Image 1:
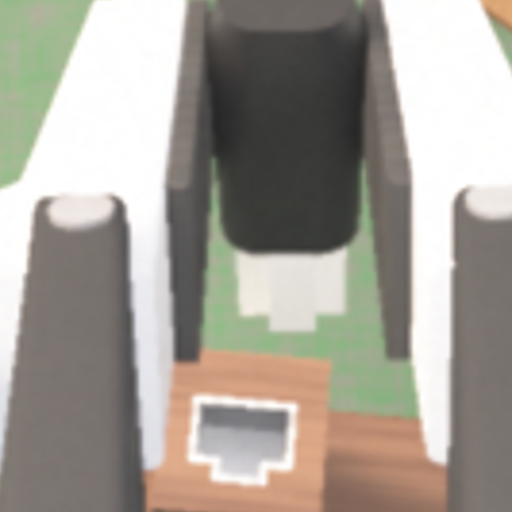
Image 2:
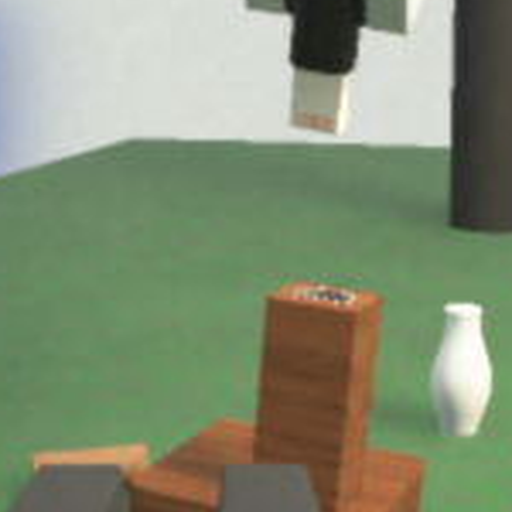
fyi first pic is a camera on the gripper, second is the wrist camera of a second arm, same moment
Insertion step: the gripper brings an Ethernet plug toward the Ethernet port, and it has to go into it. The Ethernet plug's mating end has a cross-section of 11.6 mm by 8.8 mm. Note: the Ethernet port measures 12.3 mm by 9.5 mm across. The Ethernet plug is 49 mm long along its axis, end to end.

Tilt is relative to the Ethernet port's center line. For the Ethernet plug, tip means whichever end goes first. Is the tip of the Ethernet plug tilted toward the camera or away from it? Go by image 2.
away
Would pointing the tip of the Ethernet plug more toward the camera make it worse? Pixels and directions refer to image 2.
No
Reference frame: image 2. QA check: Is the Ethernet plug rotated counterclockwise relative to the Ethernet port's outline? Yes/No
Yes
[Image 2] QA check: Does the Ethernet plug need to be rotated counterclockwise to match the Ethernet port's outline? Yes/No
No
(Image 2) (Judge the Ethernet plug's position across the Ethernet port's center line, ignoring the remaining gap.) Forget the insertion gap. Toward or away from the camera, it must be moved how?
Away from the camera
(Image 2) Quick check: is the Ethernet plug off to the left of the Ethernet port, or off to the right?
It's off to the left.
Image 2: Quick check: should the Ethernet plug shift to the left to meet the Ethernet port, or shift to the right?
It should shift to the right.
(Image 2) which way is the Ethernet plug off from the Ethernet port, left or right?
left
